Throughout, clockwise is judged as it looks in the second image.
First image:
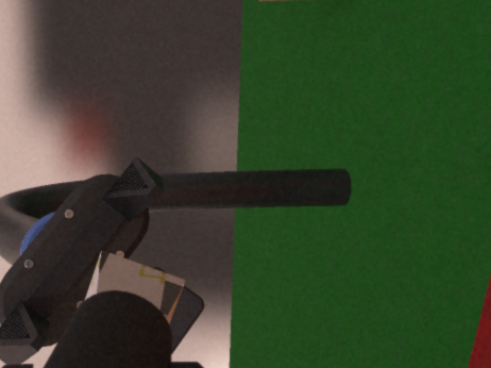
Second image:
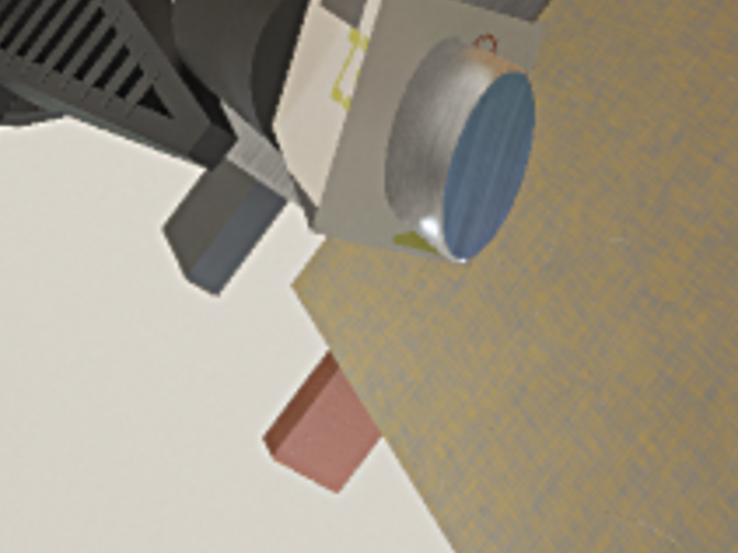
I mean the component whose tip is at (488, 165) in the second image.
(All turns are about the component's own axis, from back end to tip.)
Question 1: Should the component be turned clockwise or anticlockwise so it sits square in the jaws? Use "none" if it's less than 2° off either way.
clockwise
